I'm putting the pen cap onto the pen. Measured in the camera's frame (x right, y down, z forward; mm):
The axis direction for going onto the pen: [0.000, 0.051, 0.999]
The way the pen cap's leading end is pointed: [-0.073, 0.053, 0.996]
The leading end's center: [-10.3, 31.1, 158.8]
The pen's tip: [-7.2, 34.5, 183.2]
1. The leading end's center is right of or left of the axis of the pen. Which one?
left
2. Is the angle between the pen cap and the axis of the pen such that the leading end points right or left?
left
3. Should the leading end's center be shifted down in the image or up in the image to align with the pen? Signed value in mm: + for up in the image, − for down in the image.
-2.1
